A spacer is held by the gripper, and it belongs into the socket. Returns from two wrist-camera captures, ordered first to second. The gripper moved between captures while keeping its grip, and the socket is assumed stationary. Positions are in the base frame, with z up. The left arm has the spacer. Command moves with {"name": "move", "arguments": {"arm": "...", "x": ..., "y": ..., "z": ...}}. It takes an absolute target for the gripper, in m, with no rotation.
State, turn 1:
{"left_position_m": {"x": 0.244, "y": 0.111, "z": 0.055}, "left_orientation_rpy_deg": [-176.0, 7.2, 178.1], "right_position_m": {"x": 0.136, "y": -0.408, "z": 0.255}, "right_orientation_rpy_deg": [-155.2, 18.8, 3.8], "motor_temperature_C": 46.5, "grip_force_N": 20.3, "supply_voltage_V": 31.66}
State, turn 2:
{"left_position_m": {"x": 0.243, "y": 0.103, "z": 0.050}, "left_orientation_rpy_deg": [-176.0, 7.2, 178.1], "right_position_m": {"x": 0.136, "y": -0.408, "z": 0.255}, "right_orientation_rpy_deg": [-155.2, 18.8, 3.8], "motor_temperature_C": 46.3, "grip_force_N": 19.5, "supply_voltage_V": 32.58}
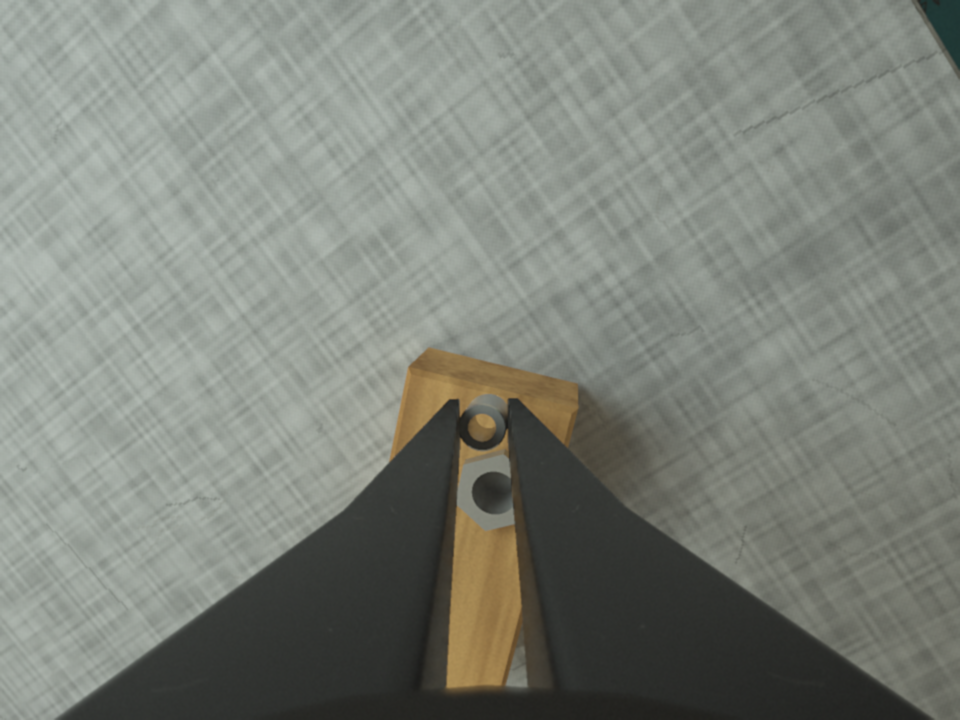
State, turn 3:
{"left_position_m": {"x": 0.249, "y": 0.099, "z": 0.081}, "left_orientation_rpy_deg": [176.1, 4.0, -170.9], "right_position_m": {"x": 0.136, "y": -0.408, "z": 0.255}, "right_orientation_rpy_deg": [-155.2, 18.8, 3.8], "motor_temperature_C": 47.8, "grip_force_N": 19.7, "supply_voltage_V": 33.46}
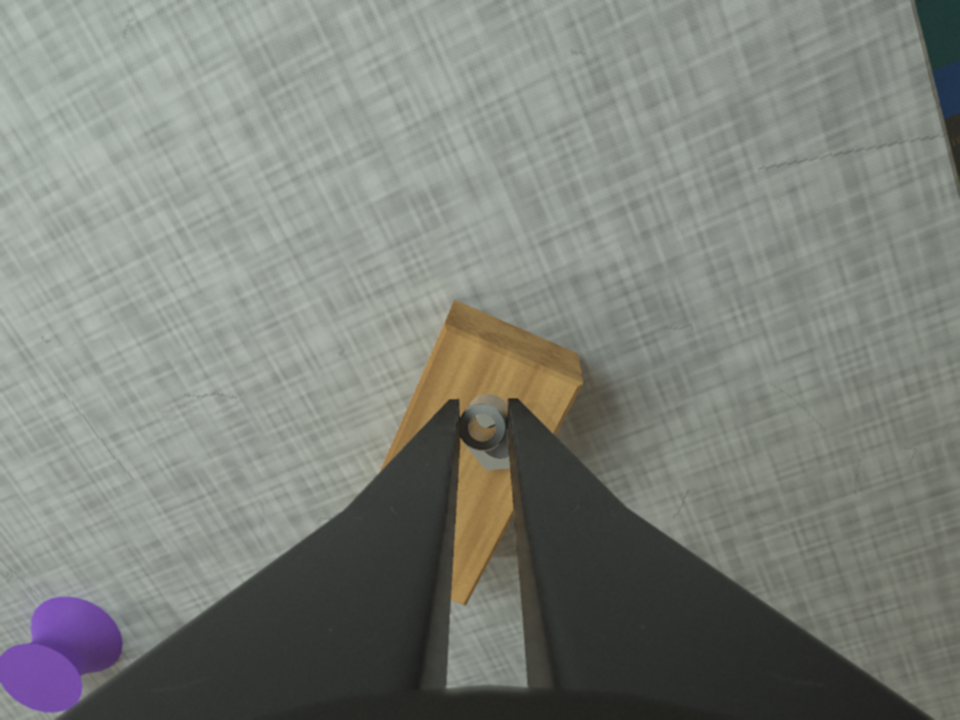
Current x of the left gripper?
0.249 m

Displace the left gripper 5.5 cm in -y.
{"name": "move", "arguments": {"arm": "left", "x": 0.249, "y": 0.044, "z": 0.081}}

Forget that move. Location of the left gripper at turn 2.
{"x": 0.243, "y": 0.103, "z": 0.050}
